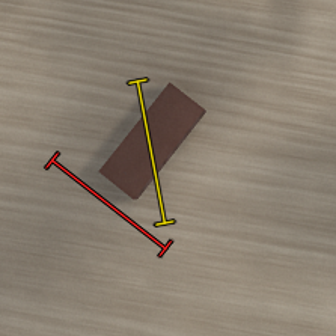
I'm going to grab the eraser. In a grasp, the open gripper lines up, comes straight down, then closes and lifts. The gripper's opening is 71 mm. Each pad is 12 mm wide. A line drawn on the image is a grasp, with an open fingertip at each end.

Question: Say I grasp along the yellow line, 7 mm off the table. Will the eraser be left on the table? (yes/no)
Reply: no
